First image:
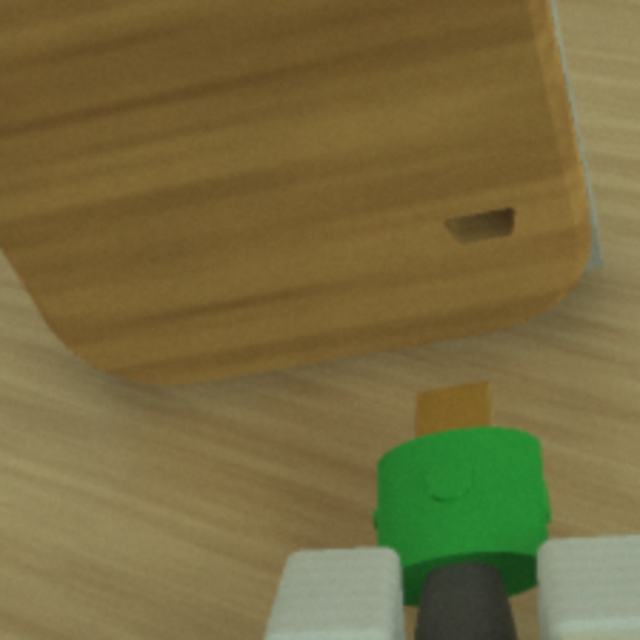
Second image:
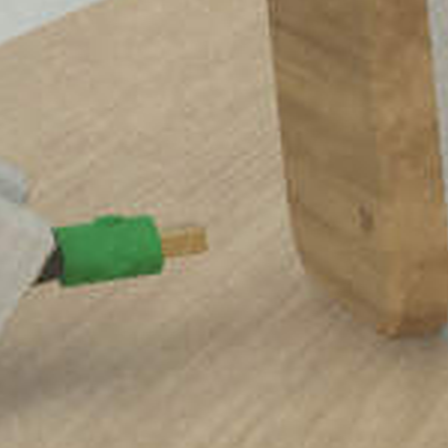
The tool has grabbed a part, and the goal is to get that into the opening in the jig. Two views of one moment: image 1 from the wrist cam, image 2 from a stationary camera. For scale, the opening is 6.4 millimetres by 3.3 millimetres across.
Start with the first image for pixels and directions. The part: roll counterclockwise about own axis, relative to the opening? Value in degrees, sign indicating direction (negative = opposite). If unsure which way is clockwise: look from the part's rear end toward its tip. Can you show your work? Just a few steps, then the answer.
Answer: Across its tip, its midline runs from (419, 404) to (492, 391)
Matched to the opening, that would run from (419, 403) to (492, 391)
So it's rolled about 1° counterclockwise
Answer: 1

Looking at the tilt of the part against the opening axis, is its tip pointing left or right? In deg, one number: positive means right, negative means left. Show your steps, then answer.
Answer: Tip at (455, 397)
20 mm back along its center line: (464, 603)
If it were straight, that would be at (464, 603)
The difference has a component of 0.6 px left
At about 13.58 px/mm, that's 0.6 / 13.58 = 0.0 mm
Its rear end leans asin(0.0 / 20) = 0° that way
Answer: 0

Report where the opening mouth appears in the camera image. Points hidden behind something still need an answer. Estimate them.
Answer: (481, 226)

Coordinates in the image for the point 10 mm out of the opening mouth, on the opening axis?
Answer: (486, 308)

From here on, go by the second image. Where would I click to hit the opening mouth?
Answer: (366, 223)

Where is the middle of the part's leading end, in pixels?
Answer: (202, 236)

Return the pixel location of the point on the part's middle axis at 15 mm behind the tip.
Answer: (81, 254)

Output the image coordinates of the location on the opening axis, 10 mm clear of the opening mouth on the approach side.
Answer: (287, 235)

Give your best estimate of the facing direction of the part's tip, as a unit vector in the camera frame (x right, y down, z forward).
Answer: [0.98, -0.13, 0.15]

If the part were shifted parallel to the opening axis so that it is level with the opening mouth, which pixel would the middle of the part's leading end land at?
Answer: (359, 214)

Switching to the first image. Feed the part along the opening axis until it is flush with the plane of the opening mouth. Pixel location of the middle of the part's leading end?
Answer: (448, 227)
